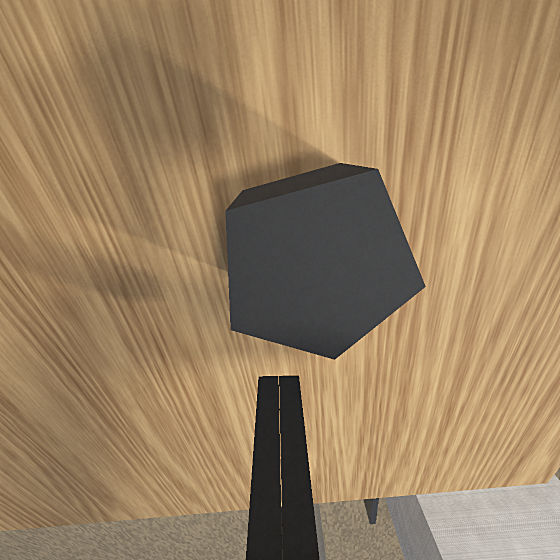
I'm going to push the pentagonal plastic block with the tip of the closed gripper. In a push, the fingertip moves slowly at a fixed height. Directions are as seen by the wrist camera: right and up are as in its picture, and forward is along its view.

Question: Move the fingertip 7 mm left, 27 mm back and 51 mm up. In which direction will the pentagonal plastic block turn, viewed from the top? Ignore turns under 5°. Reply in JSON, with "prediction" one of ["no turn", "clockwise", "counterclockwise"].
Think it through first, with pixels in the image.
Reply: The push goes from (278, 383) to (258, 264).
In the image, it goes mostly up.
The center of mass is at (310, 257). Projected to the push's height, it's at (316, 274).
The push's line passes left of the center of mass.
Pushing up, left of the center of mass, turns it clockwise.
Answer: {"prediction": "clockwise"}

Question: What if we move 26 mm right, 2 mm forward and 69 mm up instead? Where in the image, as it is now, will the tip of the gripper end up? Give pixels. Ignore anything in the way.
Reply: (335, 228)

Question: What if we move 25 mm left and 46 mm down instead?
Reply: (222, 487)

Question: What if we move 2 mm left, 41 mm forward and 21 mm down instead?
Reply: (275, 389)

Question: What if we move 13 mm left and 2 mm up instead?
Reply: (250, 379)
